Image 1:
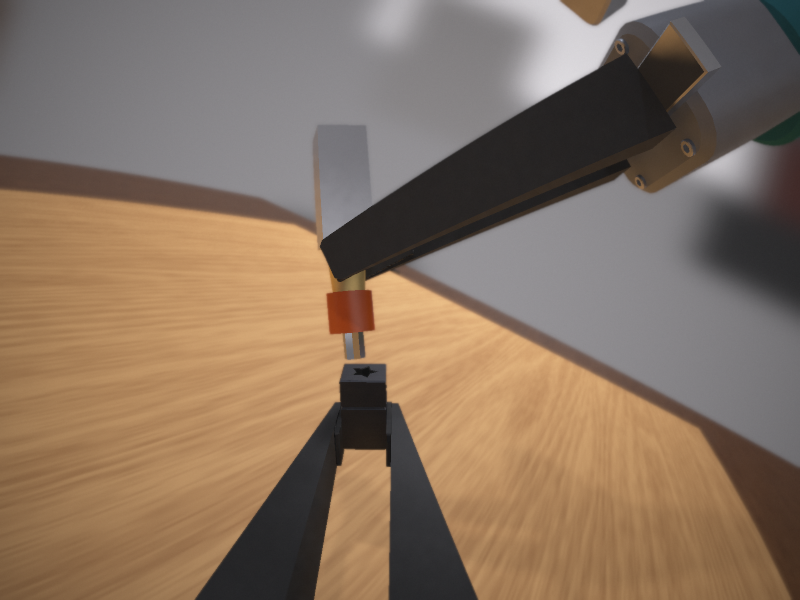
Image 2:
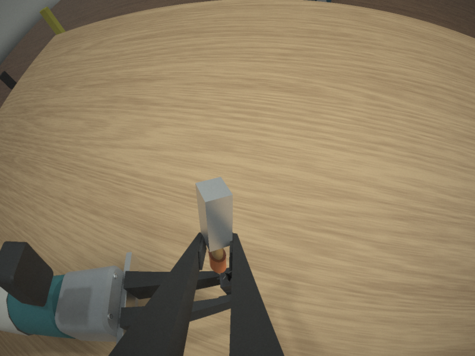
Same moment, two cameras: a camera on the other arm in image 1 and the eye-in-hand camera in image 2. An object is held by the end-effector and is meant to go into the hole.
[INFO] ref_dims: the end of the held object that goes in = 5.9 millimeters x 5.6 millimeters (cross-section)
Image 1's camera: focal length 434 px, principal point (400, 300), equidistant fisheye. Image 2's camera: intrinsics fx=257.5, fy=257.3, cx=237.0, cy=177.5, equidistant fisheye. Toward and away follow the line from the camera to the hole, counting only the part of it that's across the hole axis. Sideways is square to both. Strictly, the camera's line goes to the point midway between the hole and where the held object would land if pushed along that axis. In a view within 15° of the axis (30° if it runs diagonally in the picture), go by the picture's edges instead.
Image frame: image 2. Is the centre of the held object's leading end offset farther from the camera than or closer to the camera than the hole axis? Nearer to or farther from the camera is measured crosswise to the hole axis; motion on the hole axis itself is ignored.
Farther
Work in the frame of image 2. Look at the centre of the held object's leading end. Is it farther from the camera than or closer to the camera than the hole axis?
Farther
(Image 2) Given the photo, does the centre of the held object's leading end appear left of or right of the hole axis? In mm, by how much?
3 mm left
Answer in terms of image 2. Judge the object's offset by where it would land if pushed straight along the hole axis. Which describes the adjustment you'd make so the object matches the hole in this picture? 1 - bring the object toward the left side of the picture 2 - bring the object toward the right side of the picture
2
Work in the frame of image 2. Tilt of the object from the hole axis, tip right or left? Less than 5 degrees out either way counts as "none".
Left
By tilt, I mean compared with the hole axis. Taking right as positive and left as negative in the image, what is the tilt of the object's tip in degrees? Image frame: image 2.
-18°
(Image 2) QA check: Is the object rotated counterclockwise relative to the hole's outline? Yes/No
Yes
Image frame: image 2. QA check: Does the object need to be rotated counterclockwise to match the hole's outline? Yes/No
No
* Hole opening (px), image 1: (363, 371)
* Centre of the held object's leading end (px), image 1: (354, 358)
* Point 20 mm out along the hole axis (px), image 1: (362, 305)
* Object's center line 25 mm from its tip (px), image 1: (347, 268)
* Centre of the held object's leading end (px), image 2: (218, 271)
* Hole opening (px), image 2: (228, 276)
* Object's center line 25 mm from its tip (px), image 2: (216, 246)
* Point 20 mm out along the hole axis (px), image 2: (218, 262)
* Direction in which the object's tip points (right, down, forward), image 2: [-0.02, 0.81, 0.59]
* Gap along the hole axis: 6 mm
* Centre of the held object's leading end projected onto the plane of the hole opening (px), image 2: (221, 275)
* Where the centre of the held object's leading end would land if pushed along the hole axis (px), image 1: (355, 378)
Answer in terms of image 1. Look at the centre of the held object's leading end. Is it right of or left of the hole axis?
Left
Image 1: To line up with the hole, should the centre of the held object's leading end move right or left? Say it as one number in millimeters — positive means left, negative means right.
-2
